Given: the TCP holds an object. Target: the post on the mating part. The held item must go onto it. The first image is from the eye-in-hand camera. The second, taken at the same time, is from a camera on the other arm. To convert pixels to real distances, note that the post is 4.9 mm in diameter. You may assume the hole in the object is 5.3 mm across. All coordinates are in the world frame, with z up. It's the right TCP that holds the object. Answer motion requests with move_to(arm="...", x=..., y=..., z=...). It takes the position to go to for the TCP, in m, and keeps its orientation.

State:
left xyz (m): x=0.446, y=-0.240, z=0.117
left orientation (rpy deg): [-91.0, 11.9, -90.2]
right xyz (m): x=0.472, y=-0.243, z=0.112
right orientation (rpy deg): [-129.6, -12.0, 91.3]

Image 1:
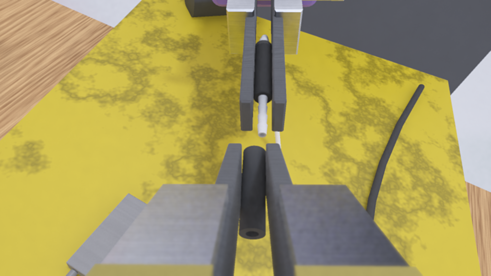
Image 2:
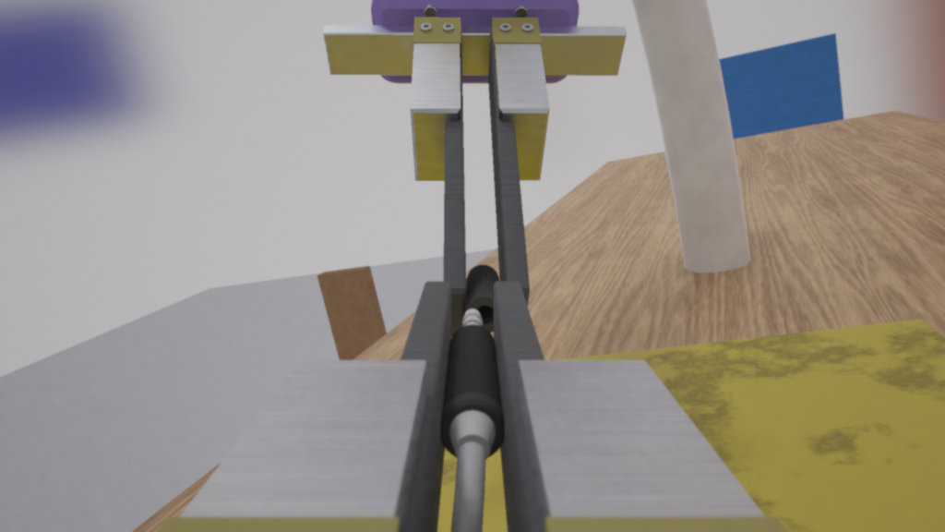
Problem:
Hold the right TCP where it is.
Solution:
move_to(arm="right", x=0.472, y=-0.243, z=0.112)
